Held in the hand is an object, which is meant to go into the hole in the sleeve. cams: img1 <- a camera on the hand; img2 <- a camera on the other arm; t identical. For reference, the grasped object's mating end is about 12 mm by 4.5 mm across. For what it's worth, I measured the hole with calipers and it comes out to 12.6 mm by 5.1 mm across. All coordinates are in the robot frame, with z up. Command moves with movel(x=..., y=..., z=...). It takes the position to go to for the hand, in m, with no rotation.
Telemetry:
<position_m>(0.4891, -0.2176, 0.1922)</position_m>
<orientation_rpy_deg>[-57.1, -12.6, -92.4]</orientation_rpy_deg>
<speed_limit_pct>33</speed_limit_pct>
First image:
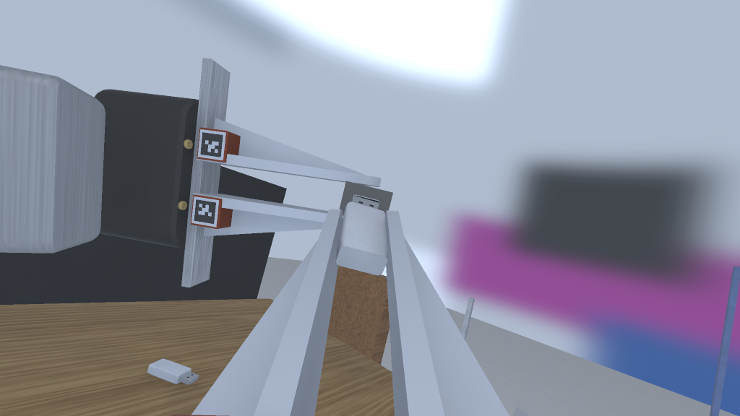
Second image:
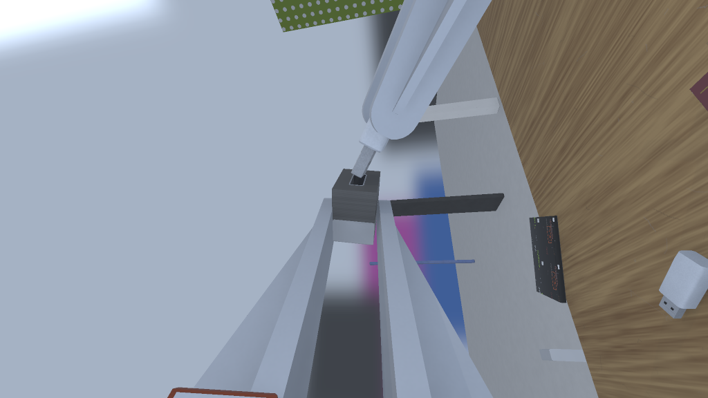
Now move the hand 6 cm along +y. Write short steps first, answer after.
Now at (0.4891, -0.2176, 0.1922)
Move by (0.0000, 0.0600, 0.0000)
x: 0.4891 + 0.0000 = 0.4891
y: -0.2176 + 0.0600 = -0.1576
z: 0.1922 + 0.0000 = 0.1922
Final answer: movel(x=0.4891, y=-0.1576, z=0.1922)
